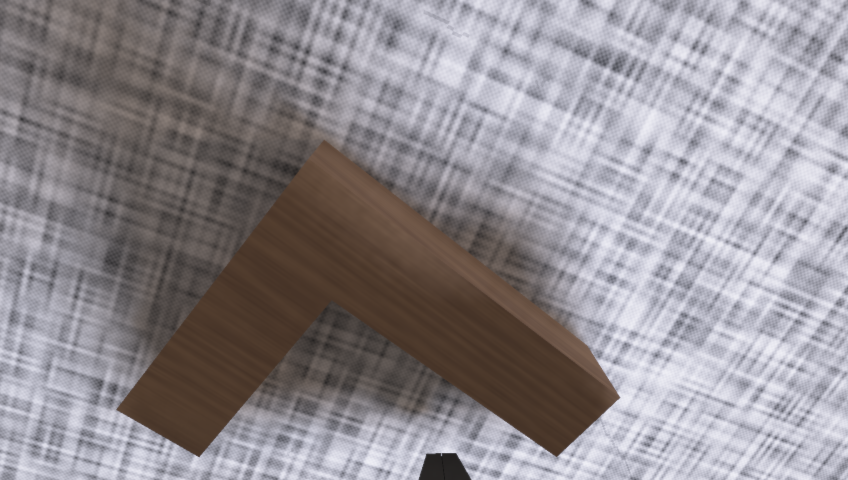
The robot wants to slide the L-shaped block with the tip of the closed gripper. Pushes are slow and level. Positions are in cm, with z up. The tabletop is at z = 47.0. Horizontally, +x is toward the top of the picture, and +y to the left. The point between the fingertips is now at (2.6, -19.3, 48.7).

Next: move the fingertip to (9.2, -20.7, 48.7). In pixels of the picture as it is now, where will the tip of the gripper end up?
(507, 220)

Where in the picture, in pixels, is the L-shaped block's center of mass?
(366, 311)

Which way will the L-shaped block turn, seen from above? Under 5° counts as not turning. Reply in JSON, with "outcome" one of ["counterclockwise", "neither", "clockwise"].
{"outcome": "counterclockwise"}
